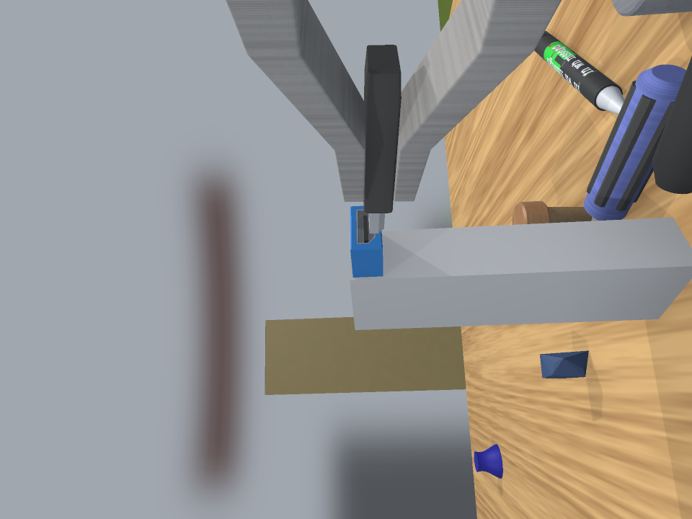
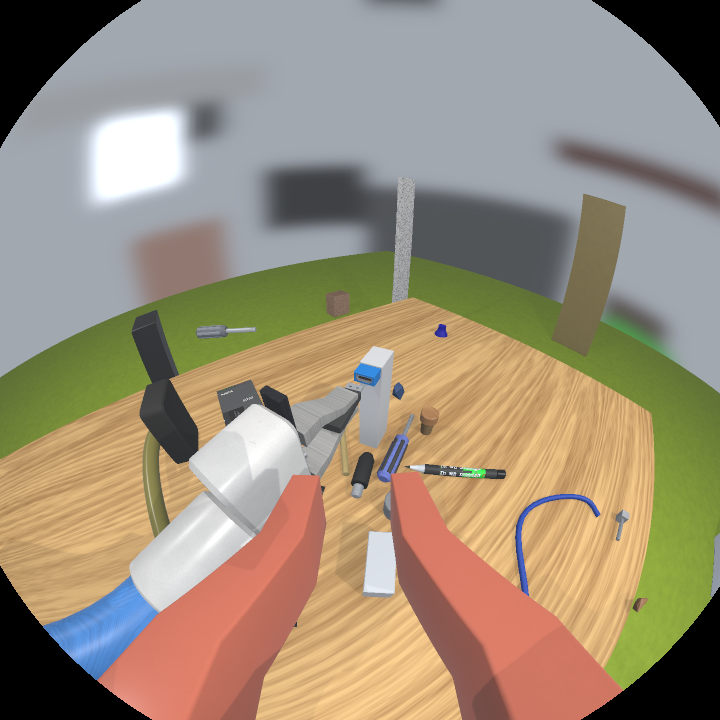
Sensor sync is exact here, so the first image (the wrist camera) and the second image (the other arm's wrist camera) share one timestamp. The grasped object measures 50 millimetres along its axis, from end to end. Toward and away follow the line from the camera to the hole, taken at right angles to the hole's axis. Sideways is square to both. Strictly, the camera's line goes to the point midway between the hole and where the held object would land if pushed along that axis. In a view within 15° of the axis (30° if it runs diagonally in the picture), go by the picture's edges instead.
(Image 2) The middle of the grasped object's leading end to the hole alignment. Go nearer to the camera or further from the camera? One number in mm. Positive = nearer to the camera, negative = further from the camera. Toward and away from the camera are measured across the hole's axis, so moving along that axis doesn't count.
4.9
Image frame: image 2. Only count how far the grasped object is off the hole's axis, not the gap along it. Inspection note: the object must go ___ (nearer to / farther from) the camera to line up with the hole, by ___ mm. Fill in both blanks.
Nearer to, 4.9 mm
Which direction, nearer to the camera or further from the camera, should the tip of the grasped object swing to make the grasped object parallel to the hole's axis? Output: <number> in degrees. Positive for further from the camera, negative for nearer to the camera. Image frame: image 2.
1.1
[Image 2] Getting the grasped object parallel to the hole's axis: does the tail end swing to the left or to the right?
Left
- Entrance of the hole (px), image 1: [365, 225]
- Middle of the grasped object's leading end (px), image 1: [375, 218]
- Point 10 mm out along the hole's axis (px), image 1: [364, 203]
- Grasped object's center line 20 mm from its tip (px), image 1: [378, 164]
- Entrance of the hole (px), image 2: [363, 379]
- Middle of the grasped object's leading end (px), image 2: [355, 386]
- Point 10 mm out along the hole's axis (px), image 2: [358, 385]
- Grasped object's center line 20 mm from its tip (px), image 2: [346, 401]
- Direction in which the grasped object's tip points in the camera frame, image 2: [0.34, -0.54, 0.77]
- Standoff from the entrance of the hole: 7.5 mm
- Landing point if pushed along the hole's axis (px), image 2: [359, 381]
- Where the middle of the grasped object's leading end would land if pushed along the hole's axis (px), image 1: [376, 234]
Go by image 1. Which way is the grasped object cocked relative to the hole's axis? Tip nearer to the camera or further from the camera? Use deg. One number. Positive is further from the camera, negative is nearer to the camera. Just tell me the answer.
-3.8
